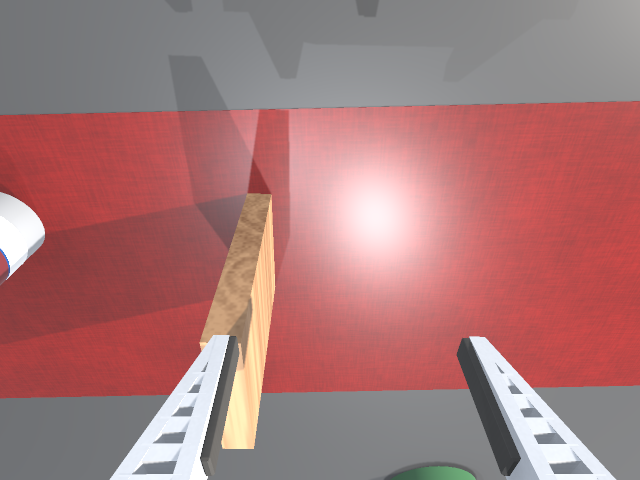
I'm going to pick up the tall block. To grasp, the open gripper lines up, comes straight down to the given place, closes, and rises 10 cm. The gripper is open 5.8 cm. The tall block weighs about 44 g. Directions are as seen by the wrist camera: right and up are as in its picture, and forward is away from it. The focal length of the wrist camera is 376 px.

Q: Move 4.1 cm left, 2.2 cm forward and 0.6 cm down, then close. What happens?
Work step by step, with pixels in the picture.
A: Open fingertips: [125, 343] and [307, 344]
Their height above the table: 9.0 cm
Way in: clear.
The fingers overlap it by 0.6 cm from their tips.
Width at the pads: 1.1 cm
Once gripped, the pads press on it head-on.
Weight: about 44 g
Center of mass: [250, 305], 2.4 cm horizontally from the middle of where it's gripped
The pads can hold that.
Answer: It's held firmly, and lifts cleanly.

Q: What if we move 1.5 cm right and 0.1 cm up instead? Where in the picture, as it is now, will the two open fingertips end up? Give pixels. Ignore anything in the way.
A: [295, 340] and [514, 342]

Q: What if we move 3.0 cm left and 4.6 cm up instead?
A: [122, 169] and [343, 173]

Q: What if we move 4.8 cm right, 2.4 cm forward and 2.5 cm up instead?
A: [401, 248] and [577, 250]

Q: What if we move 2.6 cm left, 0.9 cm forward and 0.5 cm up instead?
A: [153, 316] and [356, 318]

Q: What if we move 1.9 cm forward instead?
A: [251, 327] and [436, 328]

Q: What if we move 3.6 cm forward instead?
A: [260, 315] and [421, 317]

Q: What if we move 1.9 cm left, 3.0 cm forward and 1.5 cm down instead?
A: [203, 362] and [372, 363]

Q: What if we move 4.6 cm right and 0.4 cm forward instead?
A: [411, 339] and [620, 341]
